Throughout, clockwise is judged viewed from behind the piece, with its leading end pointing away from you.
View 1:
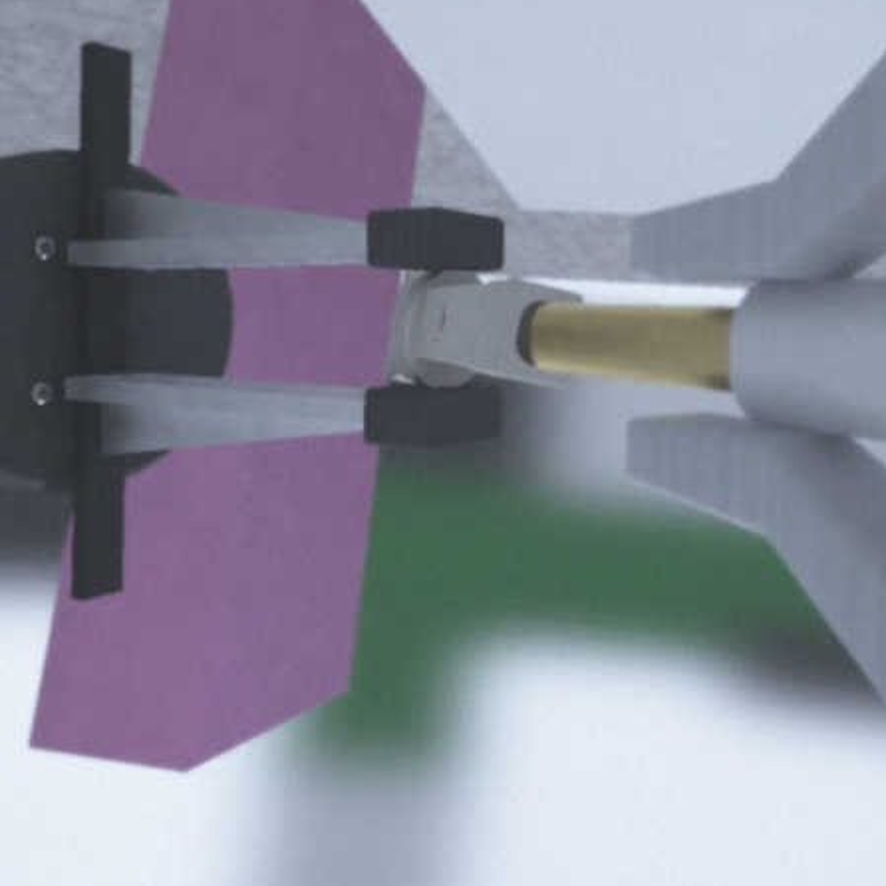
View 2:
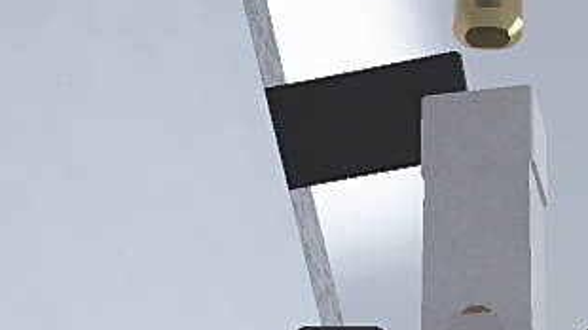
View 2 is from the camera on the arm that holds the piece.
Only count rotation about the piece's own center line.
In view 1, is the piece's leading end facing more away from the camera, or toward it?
Toward

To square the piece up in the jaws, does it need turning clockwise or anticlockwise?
Clockwise
